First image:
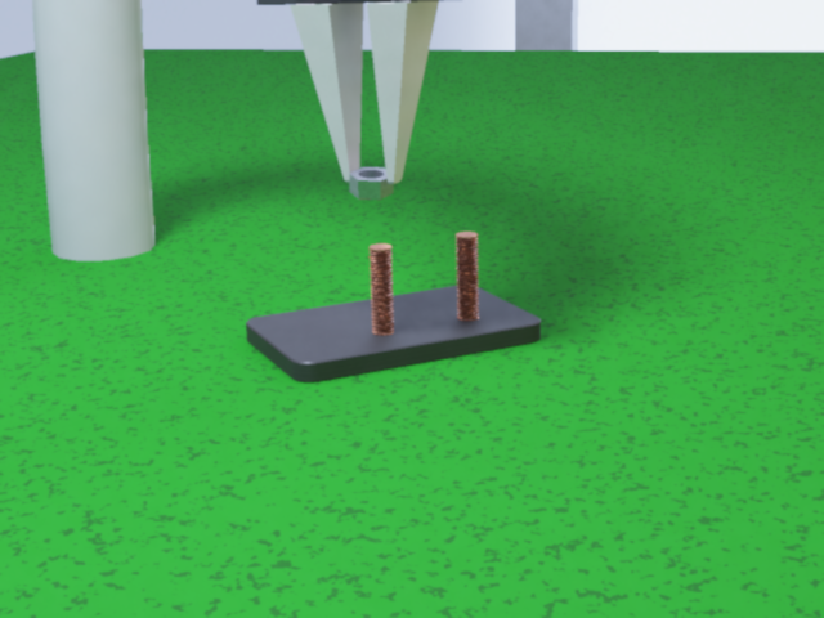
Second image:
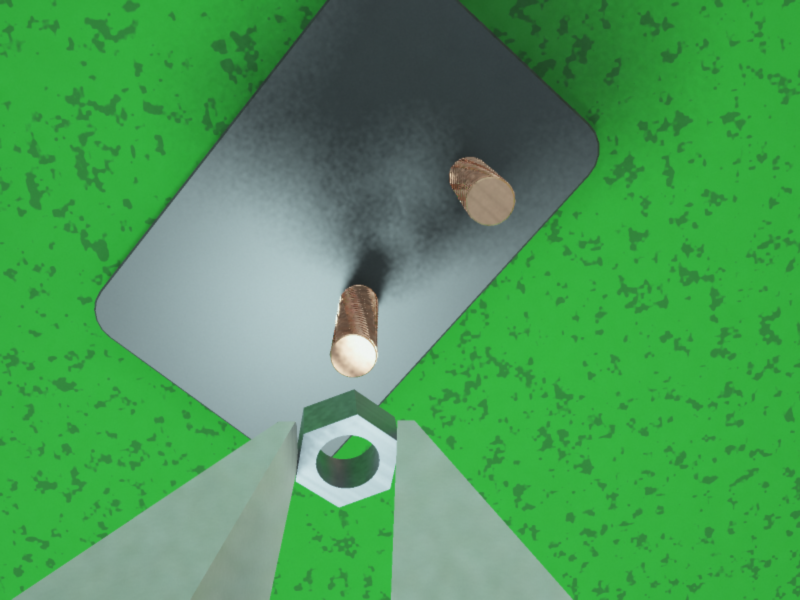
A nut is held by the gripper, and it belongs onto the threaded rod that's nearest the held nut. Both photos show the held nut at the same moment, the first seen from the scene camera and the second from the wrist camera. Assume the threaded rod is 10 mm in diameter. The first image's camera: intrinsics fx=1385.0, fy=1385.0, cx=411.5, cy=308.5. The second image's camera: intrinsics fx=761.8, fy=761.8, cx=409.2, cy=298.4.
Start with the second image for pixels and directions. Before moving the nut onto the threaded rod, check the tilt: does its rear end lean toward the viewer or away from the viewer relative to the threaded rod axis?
away

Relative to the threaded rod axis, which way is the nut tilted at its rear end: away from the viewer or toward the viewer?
away

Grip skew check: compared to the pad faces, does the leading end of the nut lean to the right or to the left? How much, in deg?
7.0° left

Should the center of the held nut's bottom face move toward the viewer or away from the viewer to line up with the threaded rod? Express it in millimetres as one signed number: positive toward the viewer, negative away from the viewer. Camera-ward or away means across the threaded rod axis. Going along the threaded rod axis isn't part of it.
5.4

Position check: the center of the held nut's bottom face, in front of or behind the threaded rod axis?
behind

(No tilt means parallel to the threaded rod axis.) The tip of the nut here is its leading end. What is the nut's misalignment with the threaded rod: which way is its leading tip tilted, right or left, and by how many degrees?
Left, 6.3 degrees

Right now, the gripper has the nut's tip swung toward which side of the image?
Left

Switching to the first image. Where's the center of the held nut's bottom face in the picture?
(371, 193)

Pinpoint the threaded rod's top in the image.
(380, 246)

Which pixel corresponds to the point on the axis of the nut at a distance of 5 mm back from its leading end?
(371, 181)

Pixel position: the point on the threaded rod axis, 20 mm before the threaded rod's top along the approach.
(378, 200)

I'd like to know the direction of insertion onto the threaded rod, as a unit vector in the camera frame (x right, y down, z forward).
[0.03, 0.96, 0.29]

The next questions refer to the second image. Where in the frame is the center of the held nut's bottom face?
(345, 433)

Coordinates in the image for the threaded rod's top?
(353, 356)

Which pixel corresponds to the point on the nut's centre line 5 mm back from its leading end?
(346, 450)

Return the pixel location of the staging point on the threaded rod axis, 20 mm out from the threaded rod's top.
(349, 395)

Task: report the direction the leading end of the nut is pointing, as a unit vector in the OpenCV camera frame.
[-0.13, -0.39, 0.91]

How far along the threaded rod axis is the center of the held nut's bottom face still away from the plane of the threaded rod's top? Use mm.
24.4 mm

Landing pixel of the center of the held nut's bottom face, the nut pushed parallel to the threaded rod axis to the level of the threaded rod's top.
(350, 380)

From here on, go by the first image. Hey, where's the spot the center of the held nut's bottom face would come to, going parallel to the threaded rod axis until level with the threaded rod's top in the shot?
(373, 249)

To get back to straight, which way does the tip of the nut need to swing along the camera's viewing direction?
Toward the camera

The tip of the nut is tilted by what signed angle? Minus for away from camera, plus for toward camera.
-8.9°

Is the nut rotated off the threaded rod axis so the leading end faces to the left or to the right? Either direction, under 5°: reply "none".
none
